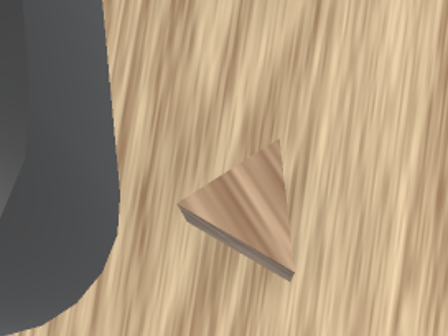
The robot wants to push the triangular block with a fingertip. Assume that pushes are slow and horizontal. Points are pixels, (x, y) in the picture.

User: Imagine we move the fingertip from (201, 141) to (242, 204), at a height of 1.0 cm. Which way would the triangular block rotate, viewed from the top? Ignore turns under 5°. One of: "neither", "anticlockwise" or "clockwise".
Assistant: neither
